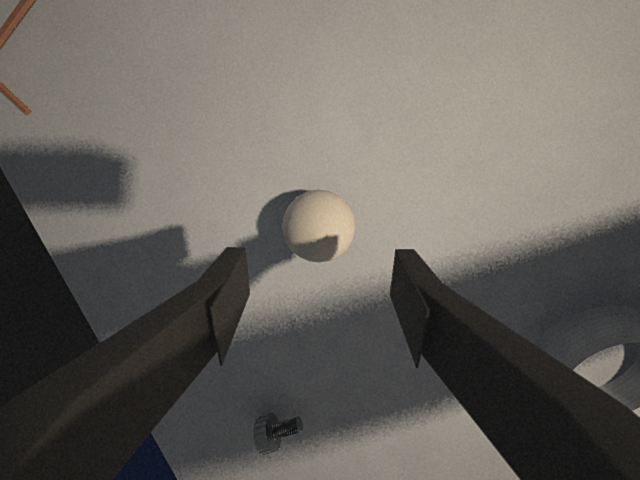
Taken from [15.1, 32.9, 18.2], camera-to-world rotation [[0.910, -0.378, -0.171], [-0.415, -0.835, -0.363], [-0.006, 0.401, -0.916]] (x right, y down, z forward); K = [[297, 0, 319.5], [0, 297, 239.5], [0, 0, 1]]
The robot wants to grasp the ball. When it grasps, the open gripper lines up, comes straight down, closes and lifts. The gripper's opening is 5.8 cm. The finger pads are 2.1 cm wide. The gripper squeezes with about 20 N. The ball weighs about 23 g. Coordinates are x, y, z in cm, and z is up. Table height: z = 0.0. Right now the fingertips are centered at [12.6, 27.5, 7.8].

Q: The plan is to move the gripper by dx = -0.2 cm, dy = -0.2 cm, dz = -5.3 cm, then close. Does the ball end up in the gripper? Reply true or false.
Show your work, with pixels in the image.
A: Open fingertips: [268, 229] and [370, 230]
Their height above the table: 2.4 cm
Way in: clear.
The fingers overlap it by 1.7 cm from their tips.
Width at the pads: 4.0 cm
Once gripped, the pads press on it about 10° from head-on.
Weight: about 23 g
Center of mass: [318, 226], 0.0 cm horizontally from the middle of where it's gripped
The pads can hold that.
Answer: true

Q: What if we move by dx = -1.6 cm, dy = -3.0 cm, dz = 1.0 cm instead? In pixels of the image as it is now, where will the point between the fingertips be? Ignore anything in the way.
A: [315, 354]

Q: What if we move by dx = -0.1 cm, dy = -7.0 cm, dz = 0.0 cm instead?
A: [377, 386]

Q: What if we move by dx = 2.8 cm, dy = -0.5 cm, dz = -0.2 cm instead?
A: [390, 253]

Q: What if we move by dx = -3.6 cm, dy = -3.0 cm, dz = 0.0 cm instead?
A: [275, 351]
